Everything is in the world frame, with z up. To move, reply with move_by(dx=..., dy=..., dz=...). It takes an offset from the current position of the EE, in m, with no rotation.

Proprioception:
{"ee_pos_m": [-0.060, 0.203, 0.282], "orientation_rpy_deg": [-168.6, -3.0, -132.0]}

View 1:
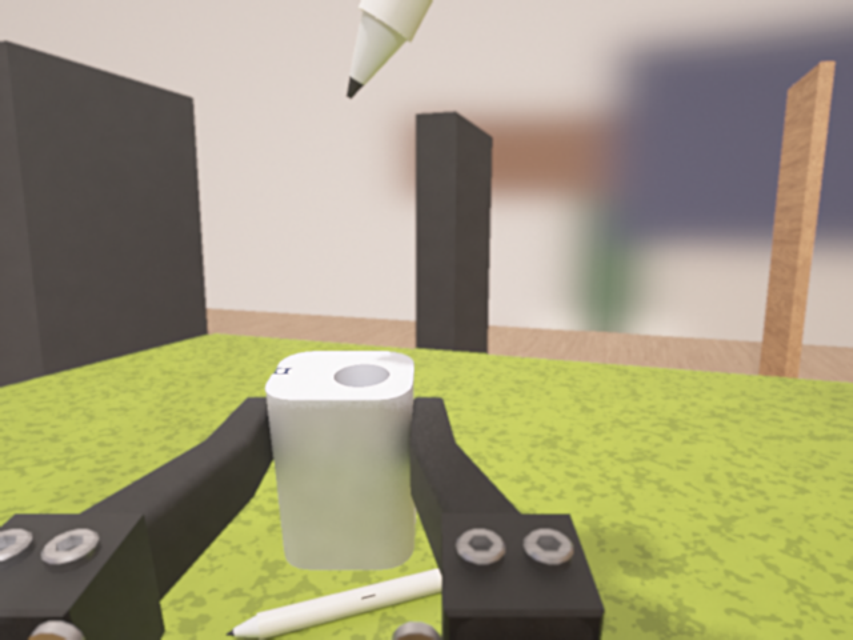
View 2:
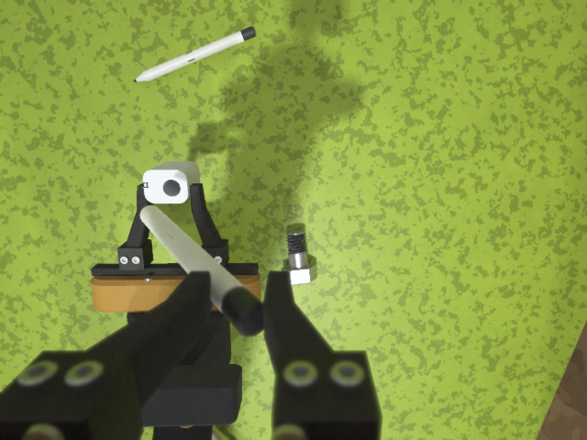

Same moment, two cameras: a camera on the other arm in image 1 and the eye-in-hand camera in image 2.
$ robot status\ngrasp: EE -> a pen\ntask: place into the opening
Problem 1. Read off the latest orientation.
[-168.6, -3.0, -132.0]

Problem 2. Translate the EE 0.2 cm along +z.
move_by(dx=0.000, dy=0.000, dz=0.002)
